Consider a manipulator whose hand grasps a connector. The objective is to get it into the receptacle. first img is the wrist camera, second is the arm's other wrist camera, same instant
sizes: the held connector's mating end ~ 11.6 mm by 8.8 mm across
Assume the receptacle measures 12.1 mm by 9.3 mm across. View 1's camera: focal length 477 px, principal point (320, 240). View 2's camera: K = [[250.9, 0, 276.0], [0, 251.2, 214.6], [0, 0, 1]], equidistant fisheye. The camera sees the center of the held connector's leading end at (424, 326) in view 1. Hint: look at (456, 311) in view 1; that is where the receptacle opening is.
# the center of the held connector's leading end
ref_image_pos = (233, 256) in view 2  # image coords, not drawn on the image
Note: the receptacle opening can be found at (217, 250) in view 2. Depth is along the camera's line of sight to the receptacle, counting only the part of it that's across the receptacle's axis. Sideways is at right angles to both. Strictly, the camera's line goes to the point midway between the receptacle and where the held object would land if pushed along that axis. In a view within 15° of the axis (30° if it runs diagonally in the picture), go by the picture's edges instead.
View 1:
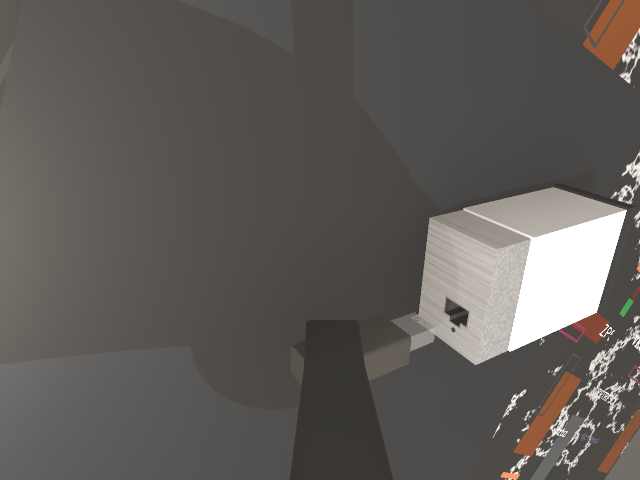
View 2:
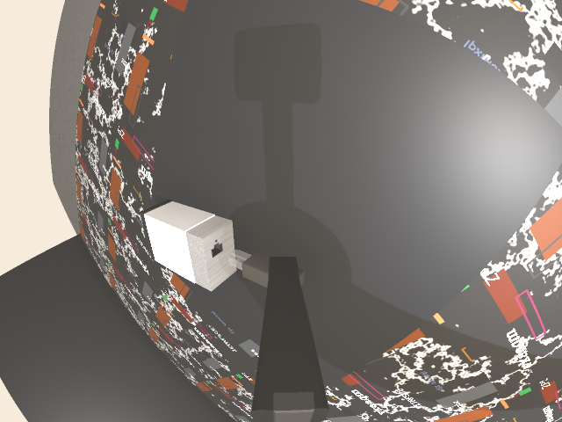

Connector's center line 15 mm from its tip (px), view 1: (394, 338)
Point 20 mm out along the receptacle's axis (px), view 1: (417, 326)
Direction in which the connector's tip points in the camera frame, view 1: [0.85, -0.19, 0.50]
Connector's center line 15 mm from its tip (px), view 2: (249, 263)
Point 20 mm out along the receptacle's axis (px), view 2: (237, 258)
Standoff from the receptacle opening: 17.1 mm
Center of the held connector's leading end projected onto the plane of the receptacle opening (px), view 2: (216, 249)
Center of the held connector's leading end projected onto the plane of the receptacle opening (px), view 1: (457, 314)
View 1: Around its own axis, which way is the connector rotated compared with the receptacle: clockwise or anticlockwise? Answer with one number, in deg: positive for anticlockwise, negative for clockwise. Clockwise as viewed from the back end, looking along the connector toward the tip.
0
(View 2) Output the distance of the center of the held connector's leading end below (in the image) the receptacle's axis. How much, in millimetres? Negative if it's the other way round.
-0.1
